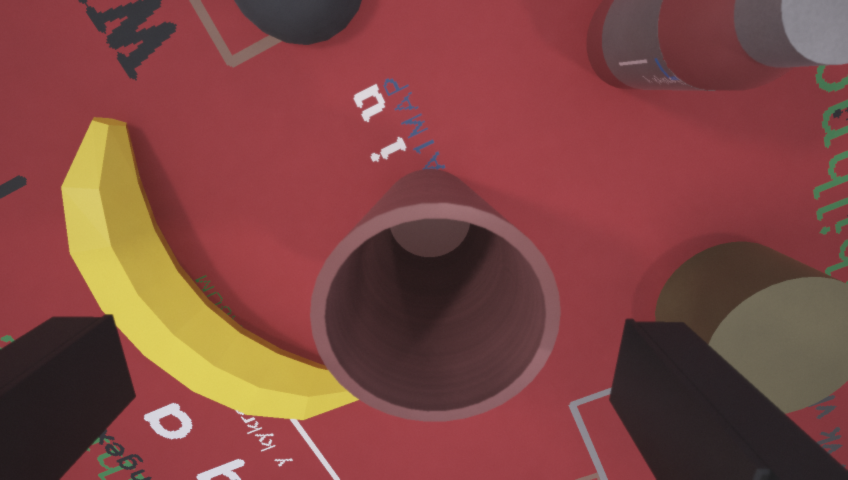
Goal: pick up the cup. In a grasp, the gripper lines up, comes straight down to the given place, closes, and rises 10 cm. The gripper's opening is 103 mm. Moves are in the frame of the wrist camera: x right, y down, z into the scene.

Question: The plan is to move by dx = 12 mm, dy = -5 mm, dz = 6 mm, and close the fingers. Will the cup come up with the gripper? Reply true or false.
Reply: false

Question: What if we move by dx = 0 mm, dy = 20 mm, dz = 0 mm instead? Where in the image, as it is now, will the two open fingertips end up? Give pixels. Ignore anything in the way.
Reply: (126, 449) and (616, 452)

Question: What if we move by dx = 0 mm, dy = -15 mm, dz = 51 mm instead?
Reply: (236, 268) and (545, 271)

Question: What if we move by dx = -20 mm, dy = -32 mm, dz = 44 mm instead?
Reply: (162, 216) and (489, 219)

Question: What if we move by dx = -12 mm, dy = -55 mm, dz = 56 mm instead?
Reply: (209, 150) and (507, 153)

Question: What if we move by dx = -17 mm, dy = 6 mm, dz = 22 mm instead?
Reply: (120, 353) and (512, 356)

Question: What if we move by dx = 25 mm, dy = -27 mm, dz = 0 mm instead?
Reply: (246, 227) and (735, 232)

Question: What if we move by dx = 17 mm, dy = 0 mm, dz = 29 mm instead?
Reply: (262, 327) and (628, 330)
